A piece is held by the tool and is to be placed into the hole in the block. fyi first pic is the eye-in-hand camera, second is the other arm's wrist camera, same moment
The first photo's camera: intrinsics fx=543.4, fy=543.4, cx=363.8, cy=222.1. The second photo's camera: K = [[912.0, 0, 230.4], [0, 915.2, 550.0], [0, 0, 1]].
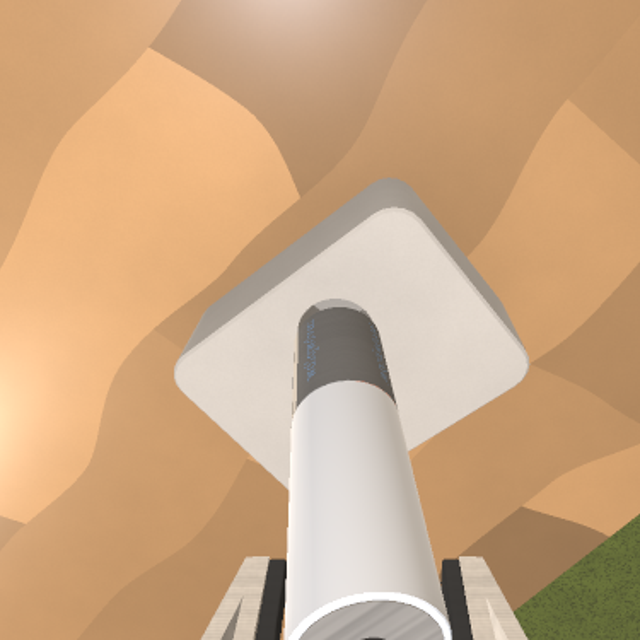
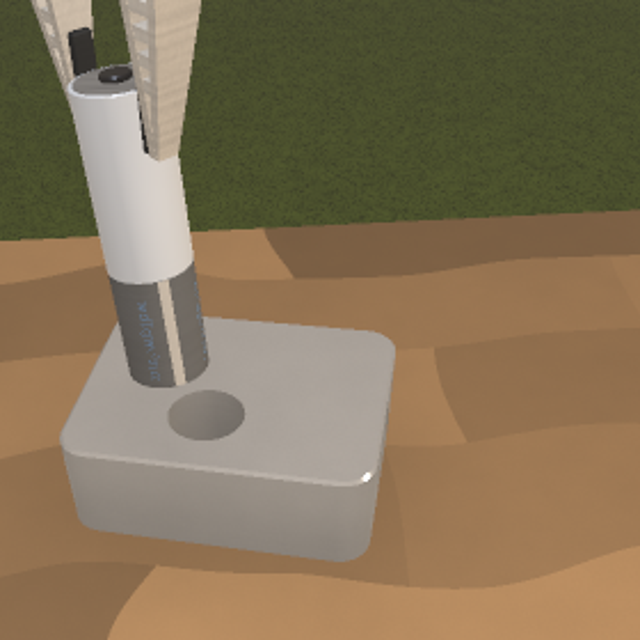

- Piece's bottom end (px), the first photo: (337, 344)
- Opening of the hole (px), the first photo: (336, 333)
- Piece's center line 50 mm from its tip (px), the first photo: (355, 518)
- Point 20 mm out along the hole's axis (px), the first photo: (332, 375)
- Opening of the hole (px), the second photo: (206, 414)
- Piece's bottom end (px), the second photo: (169, 366)
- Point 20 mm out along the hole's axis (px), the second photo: (201, 356)
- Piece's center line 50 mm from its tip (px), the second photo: (133, 174)
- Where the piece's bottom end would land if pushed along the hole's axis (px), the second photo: (176, 427)
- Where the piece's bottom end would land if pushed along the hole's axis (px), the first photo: (341, 303)

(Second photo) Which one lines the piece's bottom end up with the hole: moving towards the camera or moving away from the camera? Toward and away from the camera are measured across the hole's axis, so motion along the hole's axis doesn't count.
Away

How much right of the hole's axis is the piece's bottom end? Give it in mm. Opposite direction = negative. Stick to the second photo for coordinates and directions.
-8.6

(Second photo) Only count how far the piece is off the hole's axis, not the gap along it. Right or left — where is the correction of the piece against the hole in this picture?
Right

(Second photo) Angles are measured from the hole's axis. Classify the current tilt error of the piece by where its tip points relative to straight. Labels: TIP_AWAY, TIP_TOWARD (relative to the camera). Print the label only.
TIP_TOWARD

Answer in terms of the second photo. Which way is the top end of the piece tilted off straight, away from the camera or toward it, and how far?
Away from the camera, 5 degrees
